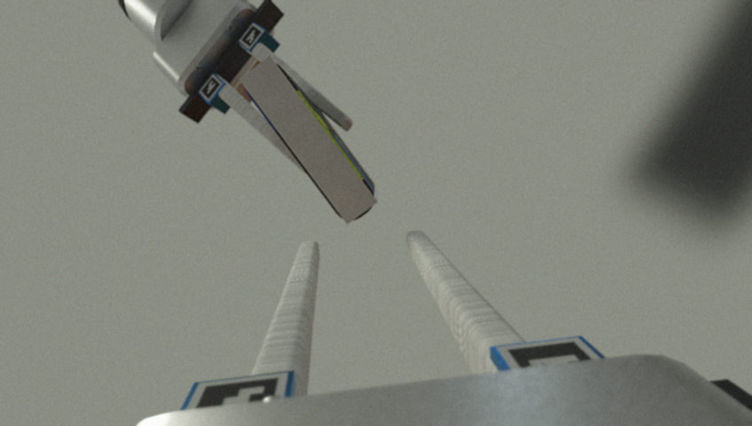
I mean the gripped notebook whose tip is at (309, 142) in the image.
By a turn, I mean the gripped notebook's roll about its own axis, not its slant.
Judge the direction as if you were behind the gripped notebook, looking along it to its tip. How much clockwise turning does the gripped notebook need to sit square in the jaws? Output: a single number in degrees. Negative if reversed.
14
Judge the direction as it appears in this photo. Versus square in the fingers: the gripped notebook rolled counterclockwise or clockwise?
clockwise
